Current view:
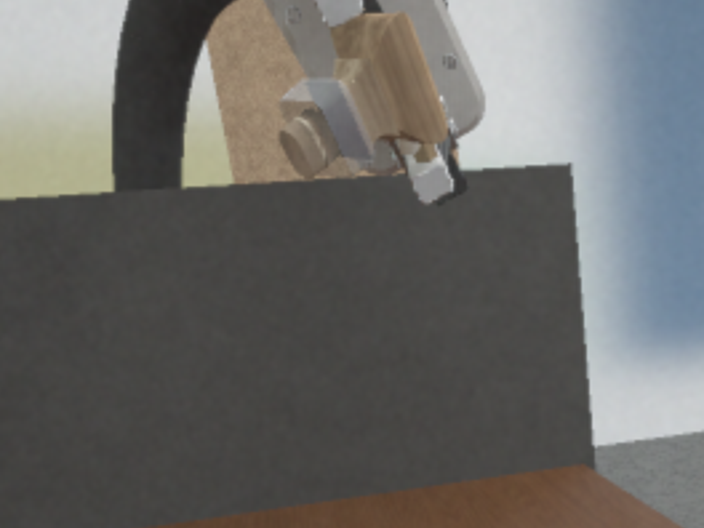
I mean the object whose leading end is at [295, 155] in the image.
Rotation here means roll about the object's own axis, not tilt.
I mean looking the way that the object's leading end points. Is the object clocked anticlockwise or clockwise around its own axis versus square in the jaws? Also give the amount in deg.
Anticlockwise, 9°

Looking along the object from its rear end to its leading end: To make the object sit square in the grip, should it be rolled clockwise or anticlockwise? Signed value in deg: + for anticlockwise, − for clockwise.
-9

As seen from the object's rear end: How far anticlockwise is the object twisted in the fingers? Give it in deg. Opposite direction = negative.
9
